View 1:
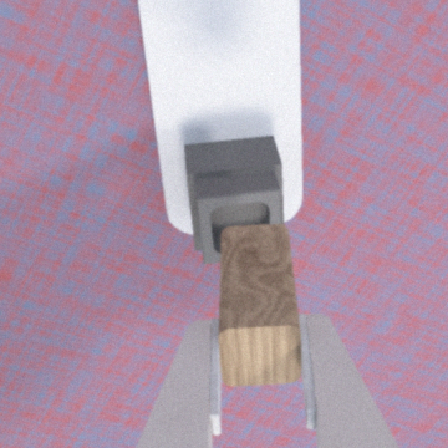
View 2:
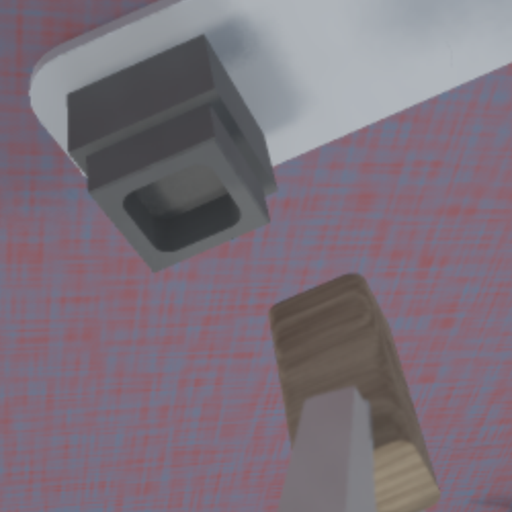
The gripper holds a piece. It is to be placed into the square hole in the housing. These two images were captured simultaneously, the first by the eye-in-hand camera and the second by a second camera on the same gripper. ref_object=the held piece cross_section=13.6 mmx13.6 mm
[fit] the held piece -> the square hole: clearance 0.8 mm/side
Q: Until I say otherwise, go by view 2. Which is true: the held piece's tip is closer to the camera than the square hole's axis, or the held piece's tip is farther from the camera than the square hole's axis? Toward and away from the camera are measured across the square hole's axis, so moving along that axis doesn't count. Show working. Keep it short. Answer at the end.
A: View 2: tip at (330, 321), square hole at (183, 209)
View 1: tip at (255, 252), square hole at (241, 228)
Let g be the gap along the axis, d the offset away from view 2's camera, and s the offset to the right in view 2
s ≈ 17.4 mm
In view 2 it looks 17.6 mm out along the axis: 0.69 g + 0.72 d - 0.06 s = 17.6
In view 1 it looks 2.1 mm across the axis (right is positive): 0.93 d + 0.36 s = 2.1
Solving: g = 31.7 mm, d = -4.5 mm
Final answer: Closer
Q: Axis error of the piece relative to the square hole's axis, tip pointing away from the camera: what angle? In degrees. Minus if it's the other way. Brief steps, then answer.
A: If it were straight, the piece would be seen about 51° from end-on
It's seen about 45° from end-on
Its tail end leans 51 - 45 = 6° closer to the camera, so its tip points farther from the camera
Final answer: 6
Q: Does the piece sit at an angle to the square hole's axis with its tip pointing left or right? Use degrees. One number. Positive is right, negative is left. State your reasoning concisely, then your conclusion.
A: Tip at (330, 321)
10 mm back along its center line: (343, 376)
If it were straight, that would be at (346, 381)
The difference has a component of 1.9 px left
At about 7.94 px/mm, that's 1.9 / 7.94 = 0.2 mm
Its tail end leans asin(0.2 / 10) = 1° that way, so its tip points right
Final answer: 1
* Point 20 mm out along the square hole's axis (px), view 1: (250, 280)
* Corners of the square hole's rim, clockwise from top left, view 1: (209, 207), (269, 200), (271, 247), (214, 255)
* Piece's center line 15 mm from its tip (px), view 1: (258, 304)
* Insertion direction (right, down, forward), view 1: [-0.15, -0.47, 0.87]
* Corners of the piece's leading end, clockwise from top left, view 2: (263, 308), (359, 268), (393, 333), (302, 371)
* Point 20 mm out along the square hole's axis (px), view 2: (196, 305)
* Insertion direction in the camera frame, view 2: [-0.25, -0.63, 0.74]
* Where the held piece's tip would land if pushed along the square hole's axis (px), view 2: (289, 166)
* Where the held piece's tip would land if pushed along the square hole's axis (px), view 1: (239, 169)
